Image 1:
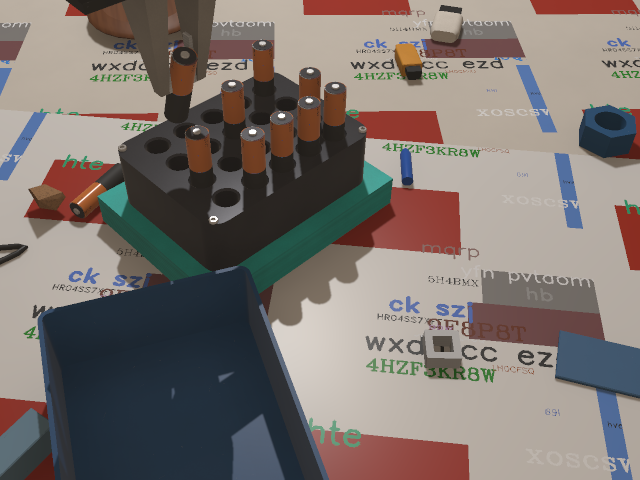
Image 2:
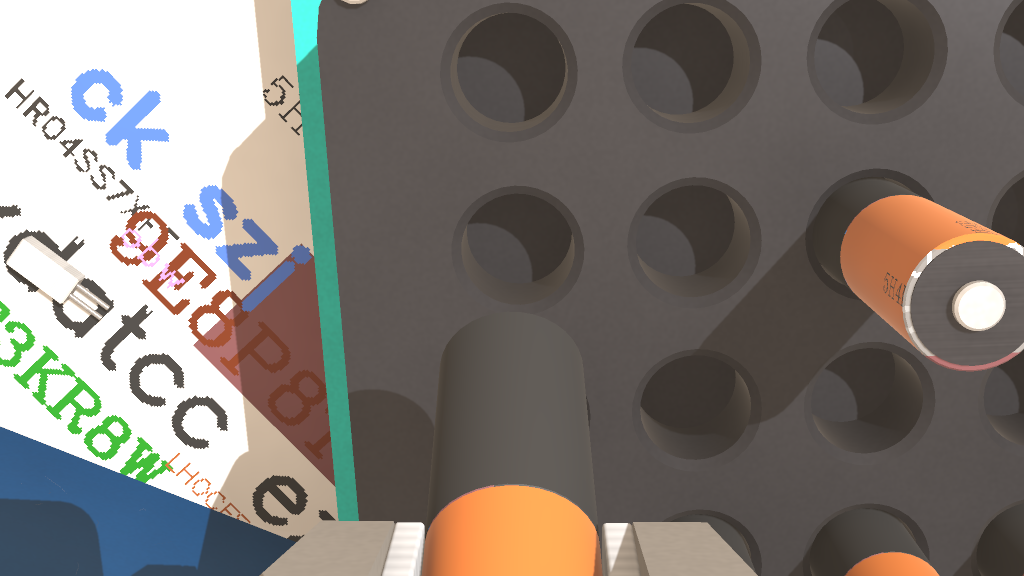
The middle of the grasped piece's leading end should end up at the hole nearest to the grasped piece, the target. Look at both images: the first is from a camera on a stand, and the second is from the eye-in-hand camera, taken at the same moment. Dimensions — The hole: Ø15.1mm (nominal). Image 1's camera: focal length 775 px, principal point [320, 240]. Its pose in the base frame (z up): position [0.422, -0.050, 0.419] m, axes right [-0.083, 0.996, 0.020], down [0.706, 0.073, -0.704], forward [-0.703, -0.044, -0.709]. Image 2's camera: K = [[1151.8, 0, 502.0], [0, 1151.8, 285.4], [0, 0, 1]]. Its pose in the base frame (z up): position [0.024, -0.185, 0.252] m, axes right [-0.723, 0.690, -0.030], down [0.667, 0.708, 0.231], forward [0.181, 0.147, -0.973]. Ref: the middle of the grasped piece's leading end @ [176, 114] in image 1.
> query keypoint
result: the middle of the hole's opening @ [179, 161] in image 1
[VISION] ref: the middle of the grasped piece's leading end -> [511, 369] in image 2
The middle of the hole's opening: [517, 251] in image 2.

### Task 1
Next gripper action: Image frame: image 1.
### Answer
Tilt the grasped piece's tail end 10° left and 16° away from the camera, pivoting on its tip. Shift the grasped piece 2.0 mm left and 3.4 mm away from the camera. Then guide it straight in.
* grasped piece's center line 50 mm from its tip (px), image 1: [184, 55]
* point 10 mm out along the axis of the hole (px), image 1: [177, 149]
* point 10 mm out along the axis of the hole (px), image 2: [516, 268]
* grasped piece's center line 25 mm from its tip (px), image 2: [512, 550]
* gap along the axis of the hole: 39.0 mm
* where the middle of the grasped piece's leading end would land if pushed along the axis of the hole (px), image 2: [517, 280]
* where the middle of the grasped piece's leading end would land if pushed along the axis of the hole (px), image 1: [183, 164]
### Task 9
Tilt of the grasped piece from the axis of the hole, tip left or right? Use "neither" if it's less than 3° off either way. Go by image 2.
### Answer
neither
